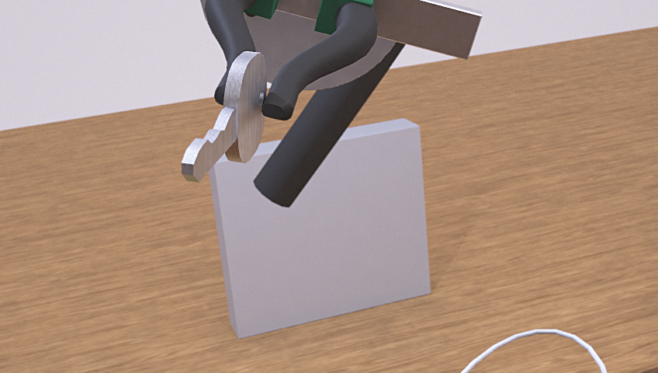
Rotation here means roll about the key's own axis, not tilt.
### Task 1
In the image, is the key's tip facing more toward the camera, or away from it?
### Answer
Toward
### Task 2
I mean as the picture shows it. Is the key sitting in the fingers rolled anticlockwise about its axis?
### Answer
Yes
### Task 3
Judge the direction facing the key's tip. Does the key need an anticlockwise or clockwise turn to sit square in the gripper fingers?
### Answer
Clockwise
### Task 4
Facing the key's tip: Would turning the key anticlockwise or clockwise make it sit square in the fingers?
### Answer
Clockwise
